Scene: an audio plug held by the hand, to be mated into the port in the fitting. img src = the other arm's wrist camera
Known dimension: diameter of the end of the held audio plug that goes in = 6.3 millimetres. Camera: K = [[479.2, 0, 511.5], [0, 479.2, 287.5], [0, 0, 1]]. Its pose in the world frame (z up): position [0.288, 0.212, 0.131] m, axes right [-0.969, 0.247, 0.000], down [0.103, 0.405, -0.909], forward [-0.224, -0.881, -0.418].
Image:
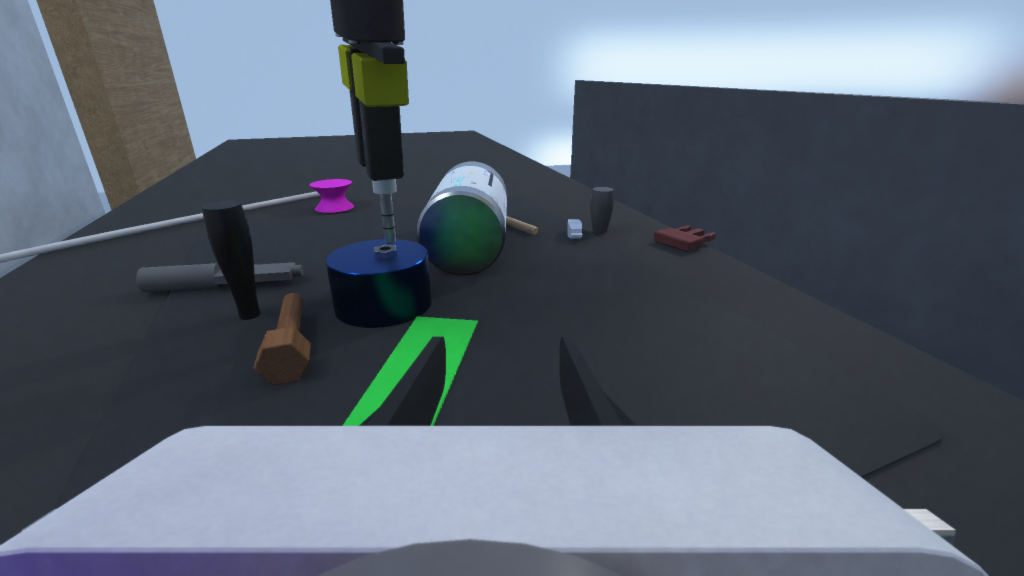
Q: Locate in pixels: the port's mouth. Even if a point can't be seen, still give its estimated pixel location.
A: (385, 248)
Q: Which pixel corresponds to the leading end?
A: (390, 242)
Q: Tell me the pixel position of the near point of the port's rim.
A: (385, 250)
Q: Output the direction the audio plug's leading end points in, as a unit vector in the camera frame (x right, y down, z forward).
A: [-0.02, 0.89, 0.46]
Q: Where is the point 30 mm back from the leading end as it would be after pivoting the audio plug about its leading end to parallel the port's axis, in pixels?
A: (384, 190)
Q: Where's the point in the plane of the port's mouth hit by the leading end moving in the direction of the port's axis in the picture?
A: (391, 249)
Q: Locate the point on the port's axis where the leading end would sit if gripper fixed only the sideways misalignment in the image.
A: (384, 242)
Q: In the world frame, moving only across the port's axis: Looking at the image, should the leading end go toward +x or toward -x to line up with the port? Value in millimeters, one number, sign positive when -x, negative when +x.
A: -3.3
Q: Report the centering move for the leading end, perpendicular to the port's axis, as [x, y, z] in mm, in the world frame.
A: [3.3, -1.6, 0.0]
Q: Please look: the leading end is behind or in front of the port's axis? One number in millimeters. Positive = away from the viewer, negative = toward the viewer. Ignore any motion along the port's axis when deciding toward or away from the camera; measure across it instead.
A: -1.7
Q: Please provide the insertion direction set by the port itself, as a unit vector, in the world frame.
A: [0.00, 0.00, -1.00]
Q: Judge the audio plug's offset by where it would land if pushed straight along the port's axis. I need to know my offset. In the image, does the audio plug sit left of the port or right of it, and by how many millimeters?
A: Right of it, 3.3 mm
